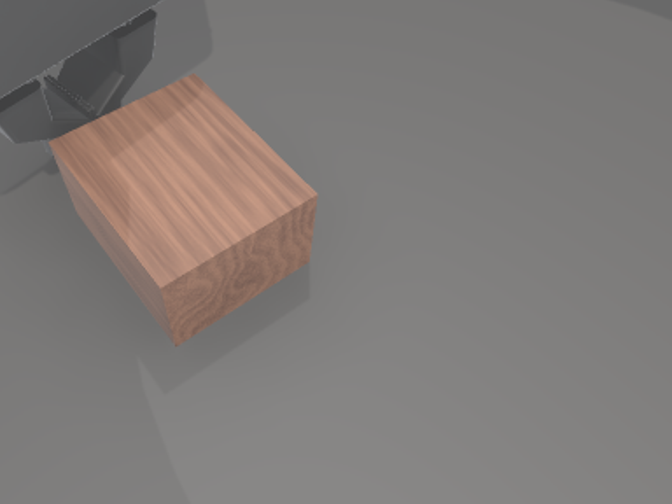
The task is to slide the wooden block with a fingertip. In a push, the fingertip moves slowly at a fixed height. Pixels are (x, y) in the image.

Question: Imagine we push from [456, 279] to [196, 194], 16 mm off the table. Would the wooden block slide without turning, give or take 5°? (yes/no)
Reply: no

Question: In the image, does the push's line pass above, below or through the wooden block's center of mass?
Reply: Above it
